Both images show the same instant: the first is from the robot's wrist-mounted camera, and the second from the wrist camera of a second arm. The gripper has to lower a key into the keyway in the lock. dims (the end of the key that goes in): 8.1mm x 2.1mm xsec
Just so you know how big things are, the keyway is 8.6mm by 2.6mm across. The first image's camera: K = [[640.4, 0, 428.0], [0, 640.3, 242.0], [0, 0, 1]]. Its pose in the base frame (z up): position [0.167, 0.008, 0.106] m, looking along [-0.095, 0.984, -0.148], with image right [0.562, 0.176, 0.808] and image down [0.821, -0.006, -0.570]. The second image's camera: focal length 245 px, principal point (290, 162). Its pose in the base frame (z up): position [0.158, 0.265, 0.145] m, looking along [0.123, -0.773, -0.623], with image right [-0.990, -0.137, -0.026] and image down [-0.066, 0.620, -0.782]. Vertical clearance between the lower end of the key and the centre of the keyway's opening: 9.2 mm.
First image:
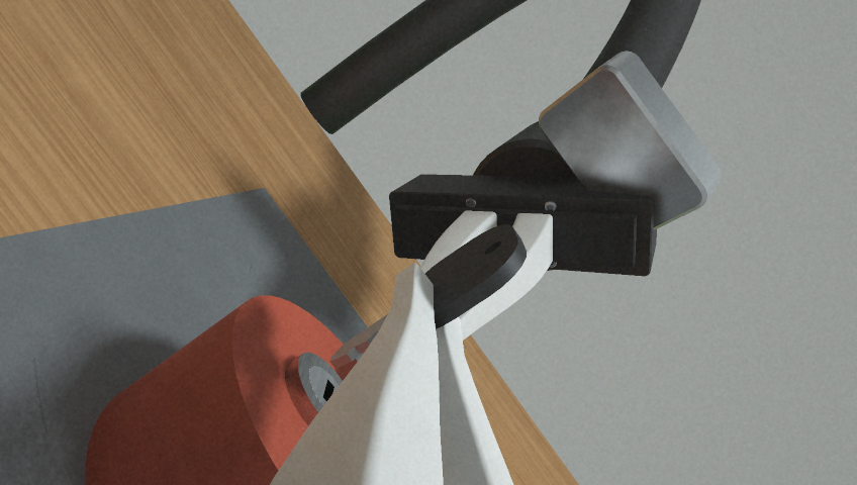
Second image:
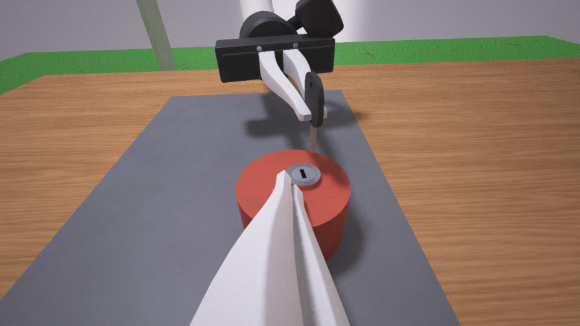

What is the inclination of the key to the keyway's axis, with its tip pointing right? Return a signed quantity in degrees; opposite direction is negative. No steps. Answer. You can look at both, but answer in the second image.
1
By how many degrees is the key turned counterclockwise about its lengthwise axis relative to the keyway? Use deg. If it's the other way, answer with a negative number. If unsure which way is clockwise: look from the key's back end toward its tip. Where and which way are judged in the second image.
0
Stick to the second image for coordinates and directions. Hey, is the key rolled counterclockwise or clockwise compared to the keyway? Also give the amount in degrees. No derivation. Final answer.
0 deg
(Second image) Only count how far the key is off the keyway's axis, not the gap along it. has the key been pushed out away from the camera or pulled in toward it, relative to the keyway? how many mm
pushed out away from the camera, 10.7 mm
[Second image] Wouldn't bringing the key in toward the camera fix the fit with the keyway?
Yes
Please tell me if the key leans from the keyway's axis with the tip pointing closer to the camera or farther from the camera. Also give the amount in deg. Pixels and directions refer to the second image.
closer, 2 deg
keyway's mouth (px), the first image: (328, 392)
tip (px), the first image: (333, 362)
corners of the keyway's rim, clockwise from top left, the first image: (327, 379), (334, 386), (329, 405), (322, 397)
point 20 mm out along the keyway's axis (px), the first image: (397, 345)
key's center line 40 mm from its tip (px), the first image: (487, 260)
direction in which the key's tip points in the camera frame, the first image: [-0.81, 0.56, 0.18]
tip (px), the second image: (312, 151)
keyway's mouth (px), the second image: (303, 173)
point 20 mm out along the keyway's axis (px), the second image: (303, 147)
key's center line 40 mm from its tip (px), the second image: (313, 89)
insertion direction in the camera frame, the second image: [0.03, 0.78, 0.62]
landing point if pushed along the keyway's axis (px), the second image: (311, 163)
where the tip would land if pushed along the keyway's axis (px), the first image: (300, 385)
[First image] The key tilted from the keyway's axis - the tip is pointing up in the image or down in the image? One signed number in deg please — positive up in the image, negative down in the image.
1
